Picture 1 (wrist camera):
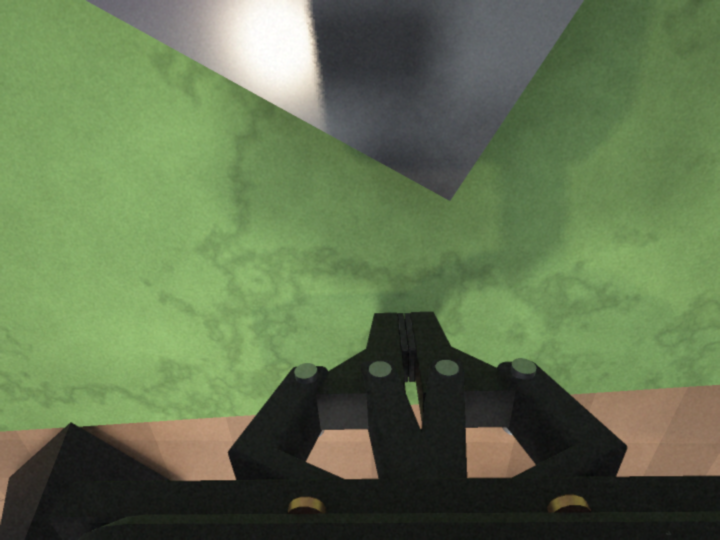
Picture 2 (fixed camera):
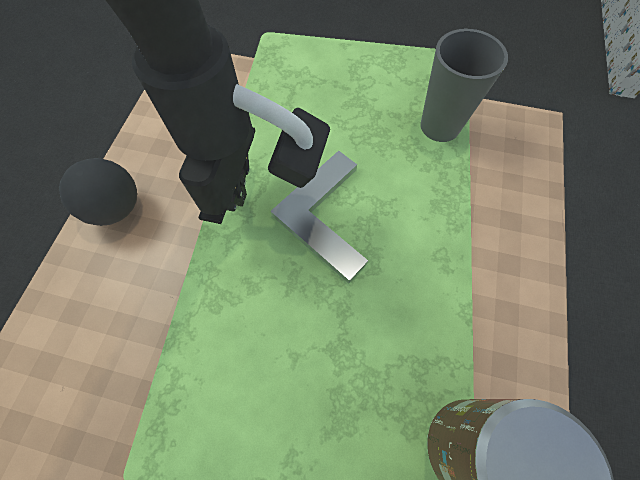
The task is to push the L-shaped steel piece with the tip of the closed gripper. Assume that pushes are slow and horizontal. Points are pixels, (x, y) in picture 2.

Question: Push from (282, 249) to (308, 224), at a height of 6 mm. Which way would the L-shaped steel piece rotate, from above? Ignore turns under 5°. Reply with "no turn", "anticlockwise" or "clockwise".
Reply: no turn
